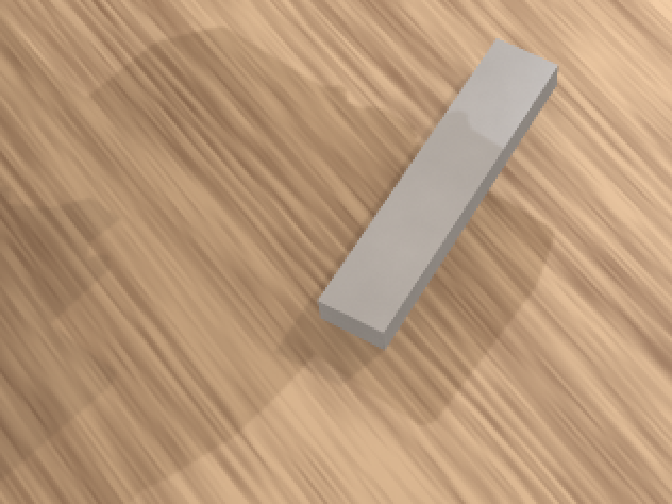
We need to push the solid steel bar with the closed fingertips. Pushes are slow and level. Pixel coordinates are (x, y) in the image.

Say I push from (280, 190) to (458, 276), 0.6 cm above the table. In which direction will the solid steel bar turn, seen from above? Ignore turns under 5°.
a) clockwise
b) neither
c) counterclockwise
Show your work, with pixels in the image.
In the image, it goes mostly right.
The center of mass is at (443, 187).
The push's line passes below the center of mass.
Pushing right, below the center of mass, turns it counterclockwise.
Answer: c
